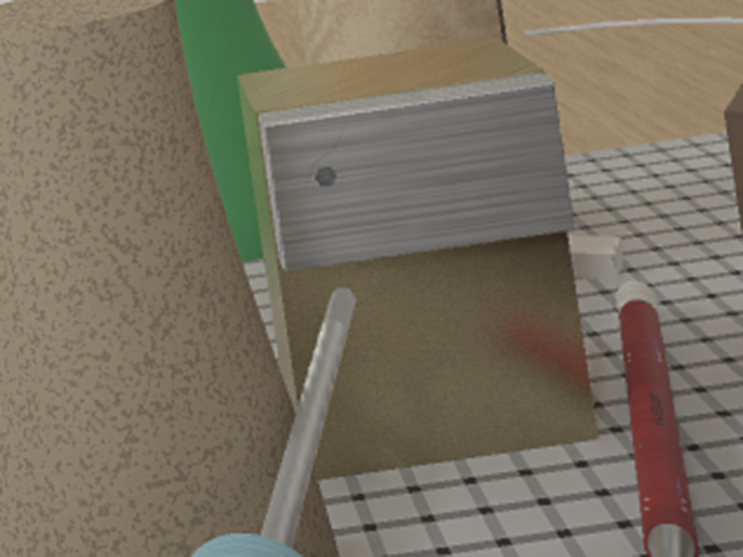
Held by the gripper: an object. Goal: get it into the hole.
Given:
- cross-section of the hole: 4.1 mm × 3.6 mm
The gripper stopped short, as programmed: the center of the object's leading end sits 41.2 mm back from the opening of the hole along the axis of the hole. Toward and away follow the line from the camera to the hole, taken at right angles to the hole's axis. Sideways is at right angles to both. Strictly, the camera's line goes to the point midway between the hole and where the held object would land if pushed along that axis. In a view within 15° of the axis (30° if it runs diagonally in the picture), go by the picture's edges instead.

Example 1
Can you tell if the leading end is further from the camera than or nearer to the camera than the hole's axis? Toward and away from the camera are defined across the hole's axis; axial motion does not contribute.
further

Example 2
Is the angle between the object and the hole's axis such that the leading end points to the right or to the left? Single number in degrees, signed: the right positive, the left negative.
20

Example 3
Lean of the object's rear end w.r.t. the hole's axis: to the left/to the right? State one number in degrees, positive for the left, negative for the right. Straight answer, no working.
20

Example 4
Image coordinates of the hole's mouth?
[325, 176]

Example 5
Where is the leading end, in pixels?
[343, 297]

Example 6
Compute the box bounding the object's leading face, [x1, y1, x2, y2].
[331, 286, 355, 308]

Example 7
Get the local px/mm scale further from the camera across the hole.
5.5

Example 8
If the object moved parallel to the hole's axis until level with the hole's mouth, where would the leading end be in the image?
[302, 212]

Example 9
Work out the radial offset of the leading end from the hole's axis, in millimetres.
7.8 mm
